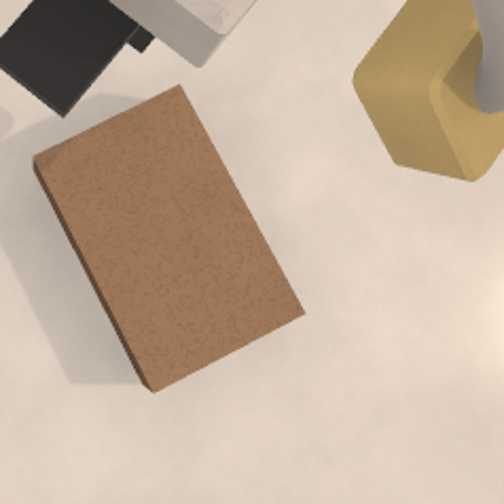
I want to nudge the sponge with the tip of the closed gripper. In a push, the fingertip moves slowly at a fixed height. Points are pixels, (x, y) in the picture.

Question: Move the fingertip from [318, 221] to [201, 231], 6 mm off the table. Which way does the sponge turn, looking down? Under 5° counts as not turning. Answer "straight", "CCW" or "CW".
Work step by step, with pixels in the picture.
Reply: In the picture, it goes mostly left.
The center of mass is at [161, 237]. Projected to the push's height, it's at [157, 238].
The push's line passes through the center of mass.
Pushing left, through the center of mass, slides it with almost no turn.
Answer: straight
